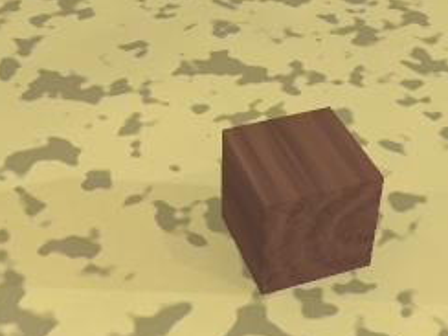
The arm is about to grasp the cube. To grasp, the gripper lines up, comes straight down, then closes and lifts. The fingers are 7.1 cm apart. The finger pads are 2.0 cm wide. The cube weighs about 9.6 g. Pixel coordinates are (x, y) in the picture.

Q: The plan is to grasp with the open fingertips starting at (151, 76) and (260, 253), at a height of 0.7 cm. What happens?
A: A finger hits the cube on the way in.
